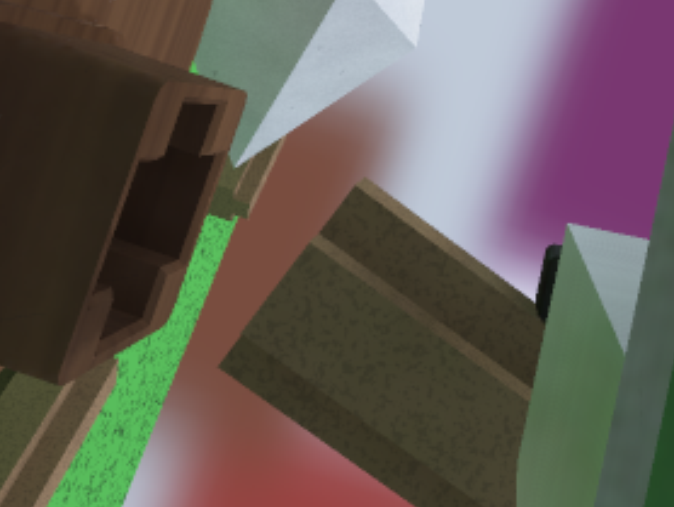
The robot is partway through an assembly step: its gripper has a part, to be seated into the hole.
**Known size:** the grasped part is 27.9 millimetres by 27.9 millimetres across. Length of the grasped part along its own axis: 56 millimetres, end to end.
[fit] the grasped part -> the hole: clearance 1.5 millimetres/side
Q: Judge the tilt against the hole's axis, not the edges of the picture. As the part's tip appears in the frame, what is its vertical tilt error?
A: Tip tilted up
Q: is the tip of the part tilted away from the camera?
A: no
